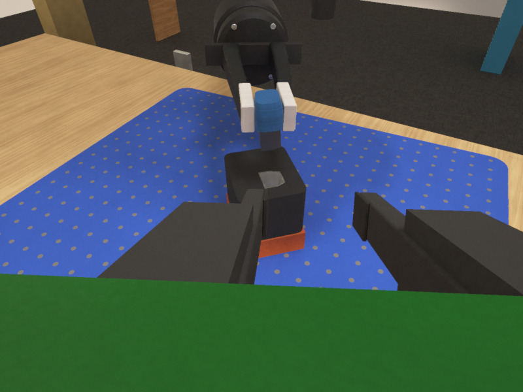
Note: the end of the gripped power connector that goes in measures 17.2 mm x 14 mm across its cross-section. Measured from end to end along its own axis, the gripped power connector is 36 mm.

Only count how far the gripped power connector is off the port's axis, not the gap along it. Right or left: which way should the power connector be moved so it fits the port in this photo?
right
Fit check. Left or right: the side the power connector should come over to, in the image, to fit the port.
Right
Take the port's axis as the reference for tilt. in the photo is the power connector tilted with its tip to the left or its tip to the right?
right
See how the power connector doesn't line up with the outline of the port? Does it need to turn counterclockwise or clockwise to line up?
counterclockwise
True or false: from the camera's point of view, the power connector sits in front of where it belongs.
False
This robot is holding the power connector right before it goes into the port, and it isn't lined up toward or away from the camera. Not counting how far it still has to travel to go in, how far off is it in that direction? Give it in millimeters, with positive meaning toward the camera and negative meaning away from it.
-3.6 mm
